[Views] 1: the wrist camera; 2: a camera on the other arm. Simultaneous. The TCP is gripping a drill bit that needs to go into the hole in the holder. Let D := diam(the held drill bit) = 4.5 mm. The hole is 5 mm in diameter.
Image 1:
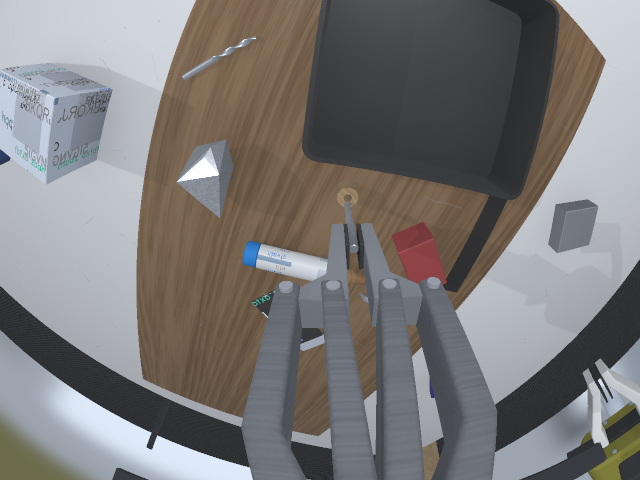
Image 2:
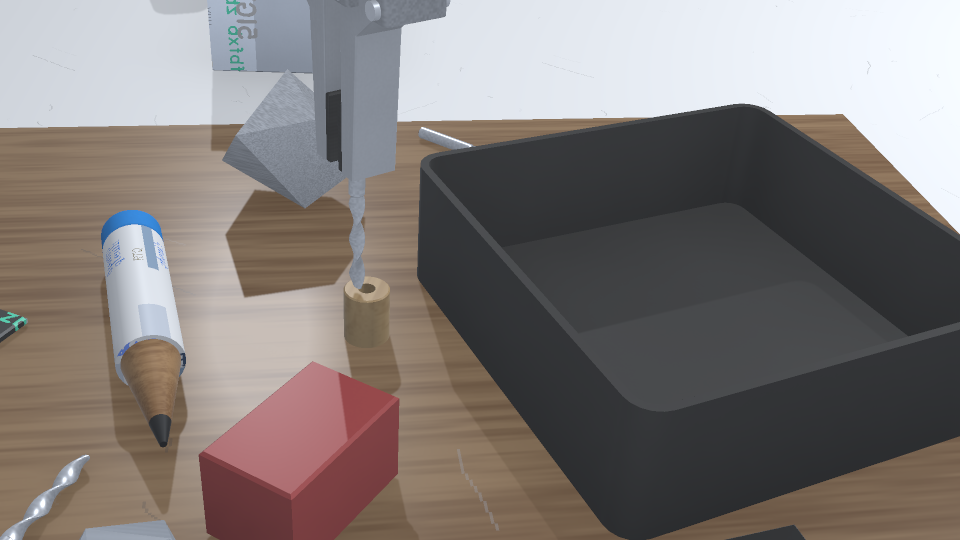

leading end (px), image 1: (347,204)
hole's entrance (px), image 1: (347,198)
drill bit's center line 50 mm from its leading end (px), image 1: (353,245)
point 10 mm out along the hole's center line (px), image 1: (348,204)
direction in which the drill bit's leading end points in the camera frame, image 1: [0.03, -0.49, 0.87]
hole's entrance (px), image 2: (366,288)
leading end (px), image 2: (357,285)
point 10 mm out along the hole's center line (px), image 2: (366,258)
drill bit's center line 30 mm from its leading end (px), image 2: (356,192)
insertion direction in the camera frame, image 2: [-0.06, 0.84, 0.54]
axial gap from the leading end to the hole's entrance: 2 mm
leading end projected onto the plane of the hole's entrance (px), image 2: (357,291)
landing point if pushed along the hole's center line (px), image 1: (347,202)
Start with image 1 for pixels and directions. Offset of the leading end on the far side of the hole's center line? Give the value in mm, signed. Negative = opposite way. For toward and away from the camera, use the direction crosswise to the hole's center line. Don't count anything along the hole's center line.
3
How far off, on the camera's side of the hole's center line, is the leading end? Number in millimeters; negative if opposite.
-3
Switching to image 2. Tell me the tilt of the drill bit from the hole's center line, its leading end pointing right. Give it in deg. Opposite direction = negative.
-0.1
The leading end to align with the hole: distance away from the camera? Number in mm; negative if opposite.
1
